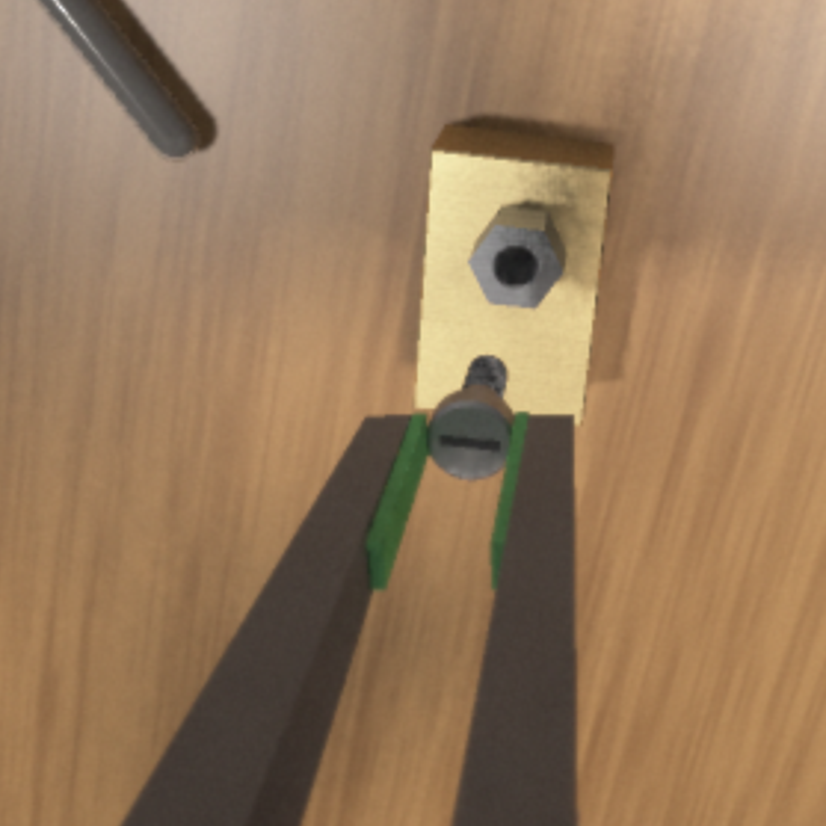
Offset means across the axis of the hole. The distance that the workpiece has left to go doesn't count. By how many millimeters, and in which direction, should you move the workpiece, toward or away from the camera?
8.4 mm toward the camera
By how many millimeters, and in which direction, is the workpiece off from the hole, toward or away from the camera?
8.4 mm away from the camera
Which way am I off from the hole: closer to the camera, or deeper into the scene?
Deeper into the scene.
